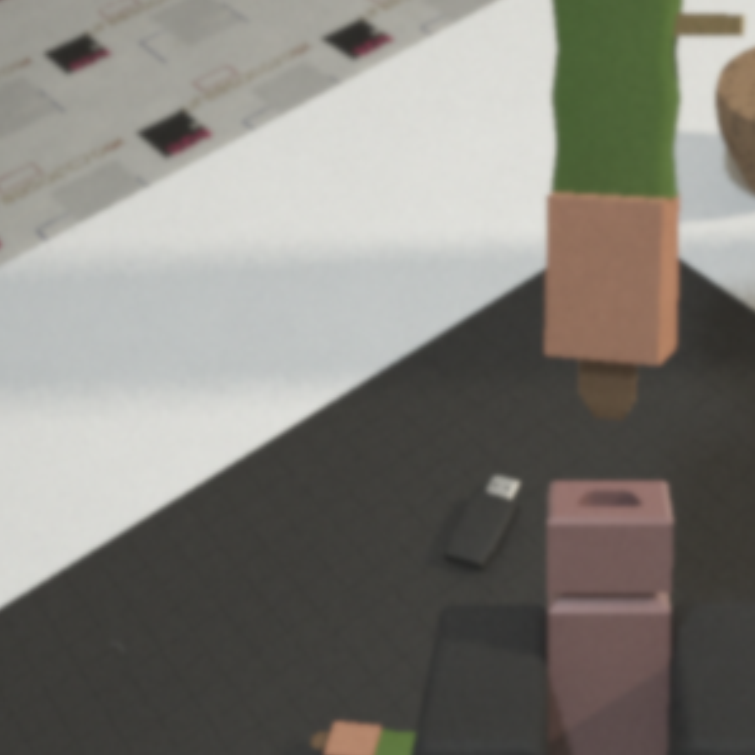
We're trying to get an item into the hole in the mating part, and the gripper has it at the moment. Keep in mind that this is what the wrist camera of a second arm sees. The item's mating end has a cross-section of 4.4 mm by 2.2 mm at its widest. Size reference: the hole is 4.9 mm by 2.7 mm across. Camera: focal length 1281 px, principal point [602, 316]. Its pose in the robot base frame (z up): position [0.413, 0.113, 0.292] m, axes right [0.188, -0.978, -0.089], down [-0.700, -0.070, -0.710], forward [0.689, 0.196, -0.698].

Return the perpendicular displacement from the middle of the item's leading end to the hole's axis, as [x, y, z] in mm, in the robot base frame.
[-0.9, -0.2, 0.5]
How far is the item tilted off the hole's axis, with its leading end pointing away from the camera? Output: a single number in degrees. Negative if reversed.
-4.3
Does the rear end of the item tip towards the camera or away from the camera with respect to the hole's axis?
away
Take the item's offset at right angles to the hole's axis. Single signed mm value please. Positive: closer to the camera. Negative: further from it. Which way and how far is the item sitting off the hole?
-1.1
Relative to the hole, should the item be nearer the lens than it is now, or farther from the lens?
Nearer
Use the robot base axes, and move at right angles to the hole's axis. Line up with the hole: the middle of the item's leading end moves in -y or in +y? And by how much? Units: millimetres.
-y, 0.2 mm
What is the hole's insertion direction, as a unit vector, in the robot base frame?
[-0.47, 0.00, -0.88]
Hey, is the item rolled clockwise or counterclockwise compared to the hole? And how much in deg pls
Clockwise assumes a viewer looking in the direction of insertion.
clockwise, 17.7°
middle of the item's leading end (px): [610, 416]
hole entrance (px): [609, 498]
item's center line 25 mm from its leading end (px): [615, 79]
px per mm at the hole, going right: 13.2
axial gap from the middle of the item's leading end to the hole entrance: 6.2 mm
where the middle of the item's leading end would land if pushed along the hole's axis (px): [609, 492]
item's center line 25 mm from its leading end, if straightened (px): [614, 81]
